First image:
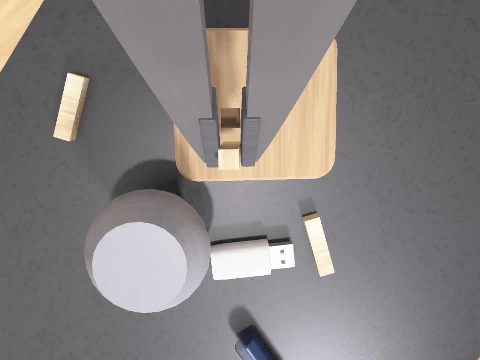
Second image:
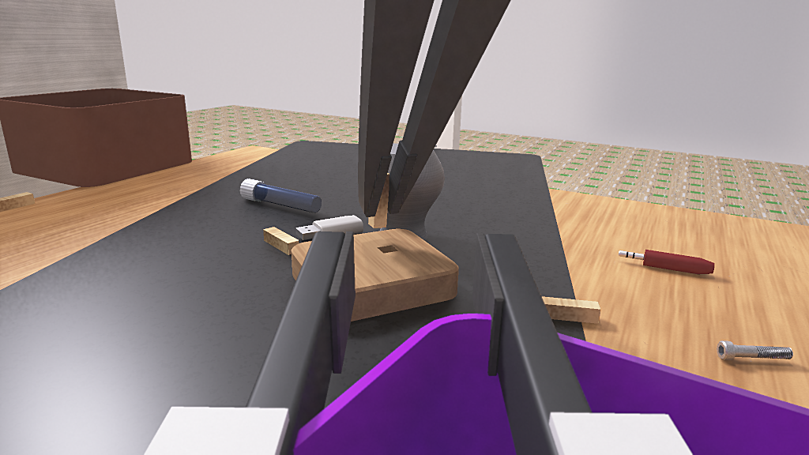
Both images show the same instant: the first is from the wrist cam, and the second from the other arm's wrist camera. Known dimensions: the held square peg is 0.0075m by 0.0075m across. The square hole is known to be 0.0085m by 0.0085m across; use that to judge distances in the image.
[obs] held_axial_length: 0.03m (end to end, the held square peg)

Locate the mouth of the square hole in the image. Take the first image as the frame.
(230, 118)

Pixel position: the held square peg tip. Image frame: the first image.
(232, 150)

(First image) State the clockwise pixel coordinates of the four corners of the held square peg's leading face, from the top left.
(223, 141), (241, 141), (241, 158), (224, 159)

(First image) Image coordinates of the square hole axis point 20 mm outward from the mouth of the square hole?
(231, 120)

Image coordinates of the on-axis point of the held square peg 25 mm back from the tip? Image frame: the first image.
(229, 157)

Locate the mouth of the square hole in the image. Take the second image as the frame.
(387, 249)

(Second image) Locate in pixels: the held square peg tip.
(377, 225)

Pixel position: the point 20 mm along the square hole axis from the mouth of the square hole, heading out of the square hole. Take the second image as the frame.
(388, 213)

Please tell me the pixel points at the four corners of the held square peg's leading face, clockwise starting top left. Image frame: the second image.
(368, 224), (380, 223), (386, 227), (373, 228)

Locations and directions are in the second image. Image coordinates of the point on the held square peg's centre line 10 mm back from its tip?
(378, 208)

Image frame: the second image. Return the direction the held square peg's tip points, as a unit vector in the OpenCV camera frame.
[-0.08, 0.94, 0.32]

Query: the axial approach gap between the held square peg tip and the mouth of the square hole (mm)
8.9 mm

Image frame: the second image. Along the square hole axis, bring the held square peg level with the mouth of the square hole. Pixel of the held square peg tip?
(377, 241)

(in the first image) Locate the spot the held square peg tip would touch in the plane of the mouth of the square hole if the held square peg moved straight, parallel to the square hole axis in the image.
(232, 147)

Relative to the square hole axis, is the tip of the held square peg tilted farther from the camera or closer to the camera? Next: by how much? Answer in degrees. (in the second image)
Closer, 1.2°

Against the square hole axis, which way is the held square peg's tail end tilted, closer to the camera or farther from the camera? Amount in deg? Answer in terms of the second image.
Farther, 1.2°

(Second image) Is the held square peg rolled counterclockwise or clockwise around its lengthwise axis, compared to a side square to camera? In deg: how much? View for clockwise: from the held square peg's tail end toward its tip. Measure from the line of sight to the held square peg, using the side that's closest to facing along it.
Can't tell exactly from this view: somewhere between 5.0° clockwise and 30.0° counterclockwise. A closer look or another angle would help.

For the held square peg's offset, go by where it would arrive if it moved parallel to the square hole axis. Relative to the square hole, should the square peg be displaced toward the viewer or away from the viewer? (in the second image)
Toward the viewer

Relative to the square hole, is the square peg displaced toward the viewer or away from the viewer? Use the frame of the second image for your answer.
Away from the viewer

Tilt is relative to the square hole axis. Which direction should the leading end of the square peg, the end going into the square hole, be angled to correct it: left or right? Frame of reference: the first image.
left
